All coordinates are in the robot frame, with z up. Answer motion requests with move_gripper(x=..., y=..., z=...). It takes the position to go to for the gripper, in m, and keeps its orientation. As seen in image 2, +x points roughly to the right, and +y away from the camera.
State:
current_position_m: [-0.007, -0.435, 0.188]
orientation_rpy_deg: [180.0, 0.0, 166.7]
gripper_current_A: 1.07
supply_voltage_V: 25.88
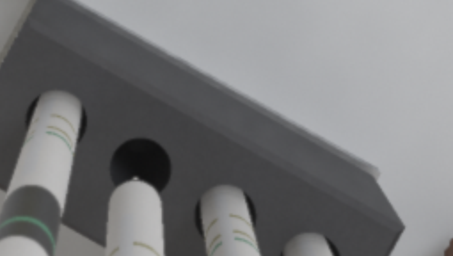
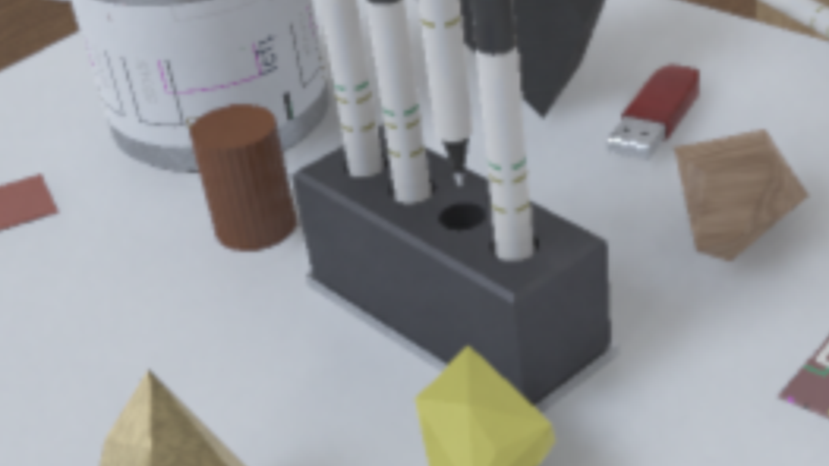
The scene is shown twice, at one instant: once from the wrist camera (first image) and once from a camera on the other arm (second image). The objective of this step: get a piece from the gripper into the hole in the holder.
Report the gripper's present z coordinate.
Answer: 0.188

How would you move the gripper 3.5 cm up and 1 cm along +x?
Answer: move_gripper(x=0.003, y=-0.435, z=0.223)
